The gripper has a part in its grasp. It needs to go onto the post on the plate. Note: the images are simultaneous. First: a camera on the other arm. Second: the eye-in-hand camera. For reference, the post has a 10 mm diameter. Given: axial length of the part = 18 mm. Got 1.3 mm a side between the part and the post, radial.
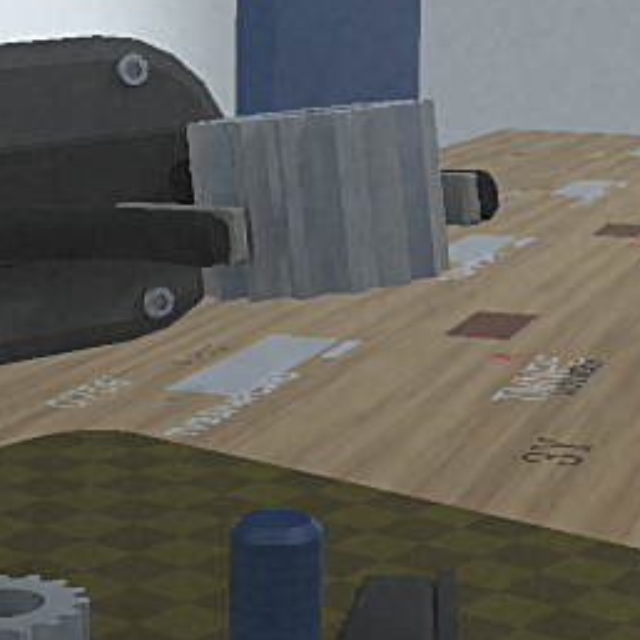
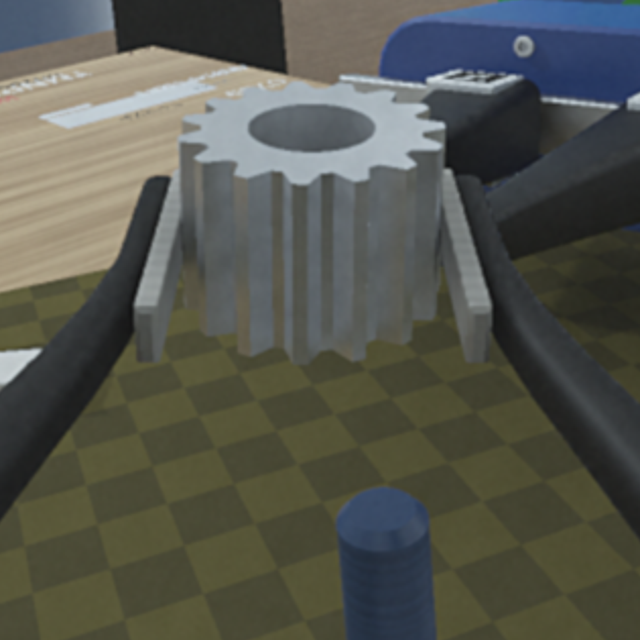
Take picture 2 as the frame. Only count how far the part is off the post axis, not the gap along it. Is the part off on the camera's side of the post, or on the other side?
the other side
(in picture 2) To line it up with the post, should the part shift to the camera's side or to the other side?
the camera's side
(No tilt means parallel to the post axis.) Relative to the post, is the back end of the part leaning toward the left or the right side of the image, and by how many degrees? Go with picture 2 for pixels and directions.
Toward the right side, 4 degrees
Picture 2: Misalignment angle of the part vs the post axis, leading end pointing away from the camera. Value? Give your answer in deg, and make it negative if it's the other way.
6
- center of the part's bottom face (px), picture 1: (327, 280)
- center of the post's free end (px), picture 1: (276, 518)
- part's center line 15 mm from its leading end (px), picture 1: (313, 140)
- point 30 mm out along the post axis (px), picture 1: (279, 238)
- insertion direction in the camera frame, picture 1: [-0.02, 0.99, 0.10]
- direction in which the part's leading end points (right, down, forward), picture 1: [0.10, 0.99, 0.06]
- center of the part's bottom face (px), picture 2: (311, 289)
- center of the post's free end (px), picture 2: (381, 508)
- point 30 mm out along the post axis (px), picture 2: (361, 244)
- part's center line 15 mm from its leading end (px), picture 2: (311, 155)
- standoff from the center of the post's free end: 25.2 mm
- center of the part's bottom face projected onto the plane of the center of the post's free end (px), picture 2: (330, 508)
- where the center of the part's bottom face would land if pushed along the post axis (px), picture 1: (324, 512)
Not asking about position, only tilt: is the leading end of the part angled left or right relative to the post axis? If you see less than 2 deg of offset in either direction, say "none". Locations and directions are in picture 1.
right
